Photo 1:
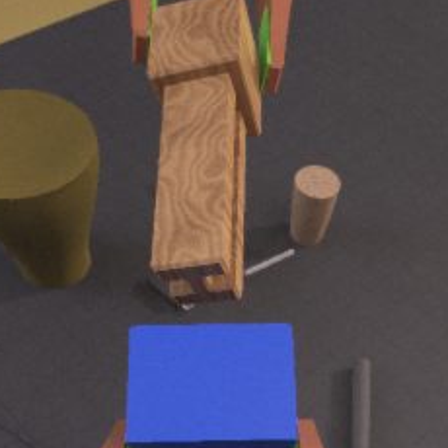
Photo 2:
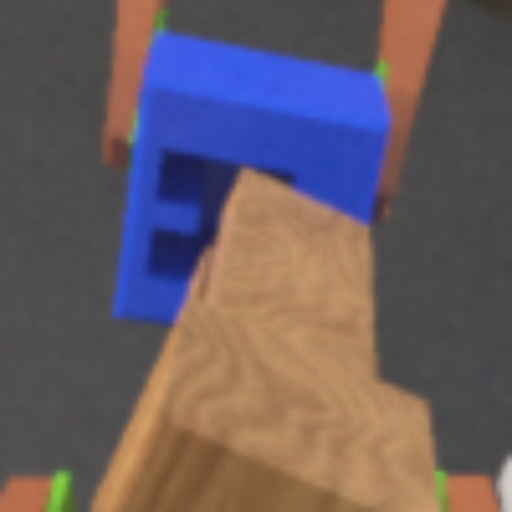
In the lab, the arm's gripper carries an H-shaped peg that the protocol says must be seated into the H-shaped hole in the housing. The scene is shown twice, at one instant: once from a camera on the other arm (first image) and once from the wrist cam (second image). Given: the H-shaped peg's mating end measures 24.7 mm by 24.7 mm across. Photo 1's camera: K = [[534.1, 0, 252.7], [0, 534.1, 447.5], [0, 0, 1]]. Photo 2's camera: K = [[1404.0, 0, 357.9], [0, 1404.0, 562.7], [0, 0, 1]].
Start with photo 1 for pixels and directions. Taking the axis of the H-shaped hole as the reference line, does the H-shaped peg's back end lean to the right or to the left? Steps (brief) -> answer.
Leading end at (198, 285)
50 mm back along its center line: (204, 167)
If it were straight, that would be at (198, 166)
The difference has a component of 5.8 px to the right
At about 2.7 px/mm, that's 5.8 / 2.7 = 2.1 mm
Its back end leans asin(2.1 / 50) = 2° that way, so its leading end points to the left
=> Right
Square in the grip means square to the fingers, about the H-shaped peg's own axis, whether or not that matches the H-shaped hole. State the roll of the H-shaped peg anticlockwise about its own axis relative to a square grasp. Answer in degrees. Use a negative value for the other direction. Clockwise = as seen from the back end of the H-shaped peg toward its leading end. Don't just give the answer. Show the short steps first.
Across its leading end, its midline runs from (168, 289) to (229, 281)
Square in the fingers, that would run from (165, 281) to (229, 290)
So it's rolled about 27° clockwise
=> -27
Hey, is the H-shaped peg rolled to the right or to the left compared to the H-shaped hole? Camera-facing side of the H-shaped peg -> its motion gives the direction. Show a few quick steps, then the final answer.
Across its leading end, its midline runs from (168, 289) to (229, 281)
Matched to the H-shaped hole, that would run from (166, 284) to (230, 286)
So it's rolled about 15° to the left
=> Left
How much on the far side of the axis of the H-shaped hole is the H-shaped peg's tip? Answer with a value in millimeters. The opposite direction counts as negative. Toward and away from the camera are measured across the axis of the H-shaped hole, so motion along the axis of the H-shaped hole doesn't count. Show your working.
Photo 1: leading end at (198, 285), H-shaped hole at (231, 358)
Photo 2: leading end at (278, 254), H-shaped hole at (219, 225)
Let g be the gap along the axis, d the offset away from photo 1's camera, and s the offset to the right in photo 1
s ≈ -11.3 mm
In photo 1 it looks 25.2 mm out along the axis: 0.91 g - 0.42 d - 0.01 s = 25.2
In photo 2 it looks 3.8 mm out along the axis: 0.33 g + 0.94 d - 0.02 s = 3.8
Solving: g = 25.2 mm, d = -5.1 mm
=> -5.1
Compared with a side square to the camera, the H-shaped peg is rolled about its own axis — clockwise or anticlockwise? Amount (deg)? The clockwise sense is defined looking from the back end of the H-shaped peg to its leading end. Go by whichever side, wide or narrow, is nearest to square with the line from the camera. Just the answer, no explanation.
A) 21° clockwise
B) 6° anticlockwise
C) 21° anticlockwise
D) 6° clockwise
A
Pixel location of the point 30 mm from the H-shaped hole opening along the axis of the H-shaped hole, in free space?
(230, 282)
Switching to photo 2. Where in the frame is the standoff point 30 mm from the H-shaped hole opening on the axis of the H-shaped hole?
(214, 281)
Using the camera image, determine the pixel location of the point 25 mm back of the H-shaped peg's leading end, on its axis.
(273, 305)
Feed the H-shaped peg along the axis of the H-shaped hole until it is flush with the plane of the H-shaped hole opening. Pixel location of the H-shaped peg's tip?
(278, 209)
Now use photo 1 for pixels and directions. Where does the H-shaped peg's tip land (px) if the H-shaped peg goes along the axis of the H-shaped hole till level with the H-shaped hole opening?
(198, 352)
